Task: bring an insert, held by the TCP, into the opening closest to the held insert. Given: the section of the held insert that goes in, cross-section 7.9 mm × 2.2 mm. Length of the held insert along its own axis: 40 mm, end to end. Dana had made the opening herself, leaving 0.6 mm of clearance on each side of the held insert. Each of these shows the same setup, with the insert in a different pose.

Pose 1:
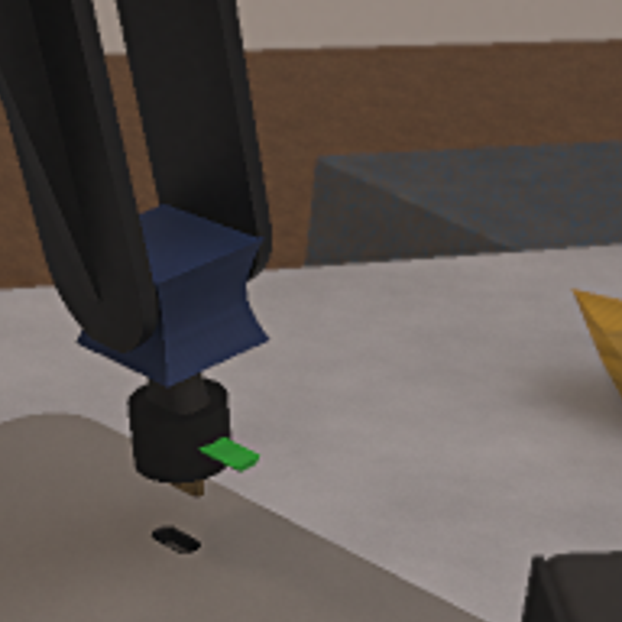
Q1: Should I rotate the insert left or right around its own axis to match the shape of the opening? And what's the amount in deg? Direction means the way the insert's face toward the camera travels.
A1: 0°
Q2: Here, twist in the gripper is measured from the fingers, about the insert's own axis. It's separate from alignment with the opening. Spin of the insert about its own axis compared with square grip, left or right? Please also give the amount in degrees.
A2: 0°
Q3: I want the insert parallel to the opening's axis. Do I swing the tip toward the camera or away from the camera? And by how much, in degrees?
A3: away, 2°
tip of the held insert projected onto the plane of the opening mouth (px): (192, 521)

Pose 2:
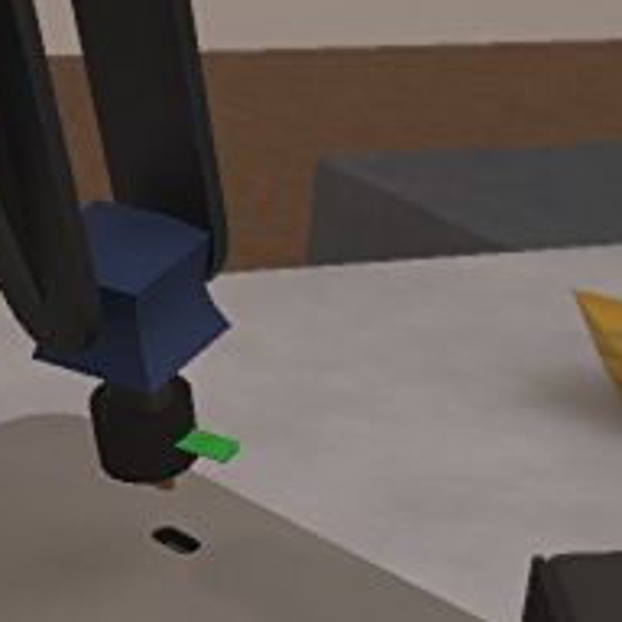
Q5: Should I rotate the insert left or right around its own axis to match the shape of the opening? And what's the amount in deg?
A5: left, 14°
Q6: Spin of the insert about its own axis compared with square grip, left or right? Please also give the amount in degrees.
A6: right, 14°
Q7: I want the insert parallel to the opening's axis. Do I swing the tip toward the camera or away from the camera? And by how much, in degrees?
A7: toward, 3°
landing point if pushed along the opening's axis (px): (165, 537)

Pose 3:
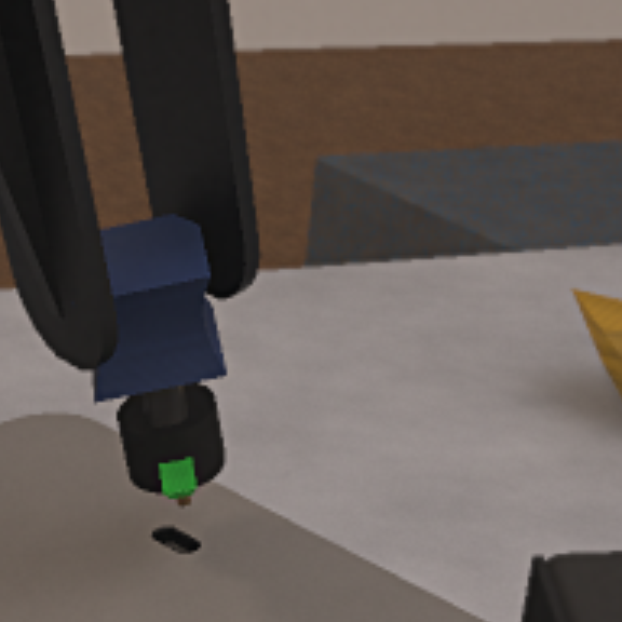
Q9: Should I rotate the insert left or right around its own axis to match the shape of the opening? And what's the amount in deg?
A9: right, 34°
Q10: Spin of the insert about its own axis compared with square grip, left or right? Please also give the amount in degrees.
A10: left, 31°
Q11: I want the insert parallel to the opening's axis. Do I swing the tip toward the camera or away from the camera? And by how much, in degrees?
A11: 0°
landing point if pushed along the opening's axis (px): (189, 526)
